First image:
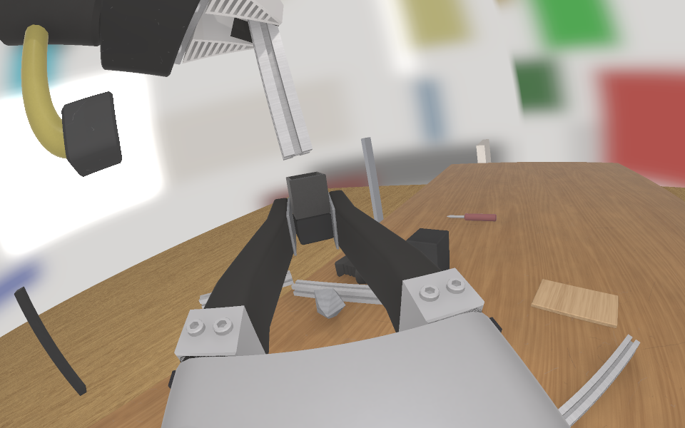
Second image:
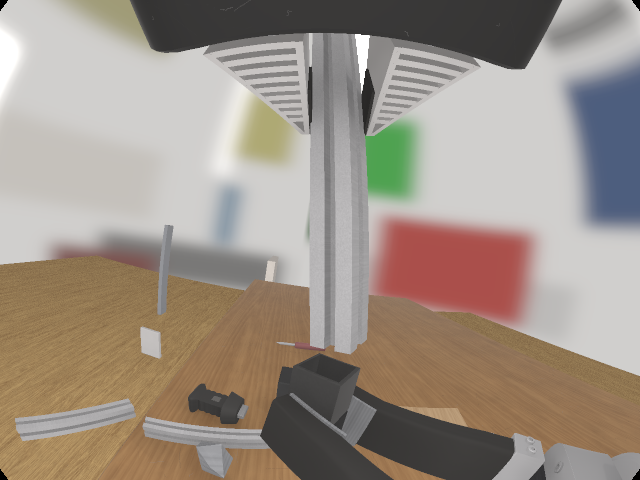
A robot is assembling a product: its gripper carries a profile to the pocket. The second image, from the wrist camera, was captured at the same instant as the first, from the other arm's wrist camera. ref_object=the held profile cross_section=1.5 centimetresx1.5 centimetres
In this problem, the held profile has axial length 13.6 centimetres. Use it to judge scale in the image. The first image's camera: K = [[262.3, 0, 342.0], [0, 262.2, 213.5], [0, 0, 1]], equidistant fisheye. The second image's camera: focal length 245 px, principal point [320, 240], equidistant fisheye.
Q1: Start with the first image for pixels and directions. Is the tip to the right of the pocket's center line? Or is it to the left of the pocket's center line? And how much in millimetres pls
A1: left, 2.1 mm

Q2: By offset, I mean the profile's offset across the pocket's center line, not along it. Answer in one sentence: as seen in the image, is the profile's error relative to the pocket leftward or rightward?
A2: Its error is leftward.

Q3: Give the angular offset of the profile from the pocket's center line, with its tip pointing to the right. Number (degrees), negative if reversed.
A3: 8

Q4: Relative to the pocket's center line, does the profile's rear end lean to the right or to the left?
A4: left
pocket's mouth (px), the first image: [304, 175]
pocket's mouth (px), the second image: [328, 367]
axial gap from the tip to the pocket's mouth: 12.0 mm
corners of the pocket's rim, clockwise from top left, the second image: [298, 365], [320, 354], [356, 367], [338, 382]

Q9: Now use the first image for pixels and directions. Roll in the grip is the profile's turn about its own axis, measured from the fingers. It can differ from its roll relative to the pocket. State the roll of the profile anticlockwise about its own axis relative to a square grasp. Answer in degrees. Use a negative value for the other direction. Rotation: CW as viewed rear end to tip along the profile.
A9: -31
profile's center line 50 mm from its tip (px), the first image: [274, 72]
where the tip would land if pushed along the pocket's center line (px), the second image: [332, 371]
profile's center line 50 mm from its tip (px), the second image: [340, 199]
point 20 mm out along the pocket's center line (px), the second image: [339, 318]

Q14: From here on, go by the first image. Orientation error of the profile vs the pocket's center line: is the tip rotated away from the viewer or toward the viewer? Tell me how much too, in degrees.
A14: toward, 8°

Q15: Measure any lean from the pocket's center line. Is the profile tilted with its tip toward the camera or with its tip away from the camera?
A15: It's tilted 8° with its tip toward the camera.
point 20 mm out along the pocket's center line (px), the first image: [299, 139]
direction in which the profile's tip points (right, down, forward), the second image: [0.00, 1.00, -0.04]
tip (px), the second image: [339, 342]

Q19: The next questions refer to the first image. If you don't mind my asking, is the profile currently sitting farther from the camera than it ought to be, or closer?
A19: closer
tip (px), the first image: [297, 154]
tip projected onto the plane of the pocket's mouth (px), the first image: [300, 176]

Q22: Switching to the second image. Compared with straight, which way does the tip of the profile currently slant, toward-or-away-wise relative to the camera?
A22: Away from the camera

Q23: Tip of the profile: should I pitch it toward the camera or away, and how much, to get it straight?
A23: Toward, 3°
